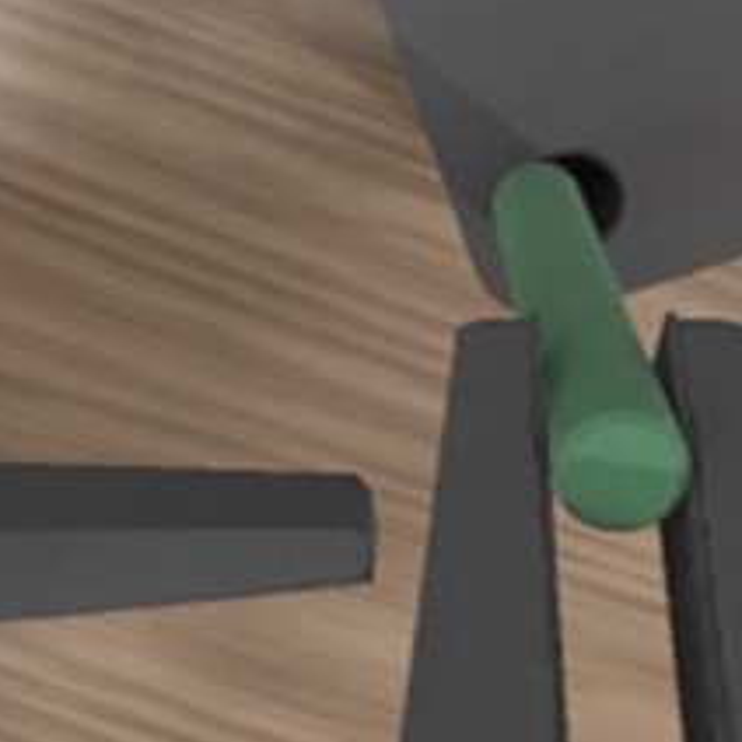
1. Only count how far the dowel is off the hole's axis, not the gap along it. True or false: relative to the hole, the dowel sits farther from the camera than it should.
False
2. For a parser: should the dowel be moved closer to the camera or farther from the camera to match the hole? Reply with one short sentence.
It should be moved farther from the camera.
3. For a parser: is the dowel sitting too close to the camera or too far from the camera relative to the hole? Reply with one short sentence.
It is too close to the camera.
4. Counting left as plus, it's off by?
3.3 mm
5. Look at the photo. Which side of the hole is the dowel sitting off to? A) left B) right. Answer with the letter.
A
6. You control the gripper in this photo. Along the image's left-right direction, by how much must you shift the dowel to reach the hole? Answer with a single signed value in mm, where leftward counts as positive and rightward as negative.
-3.3 mm
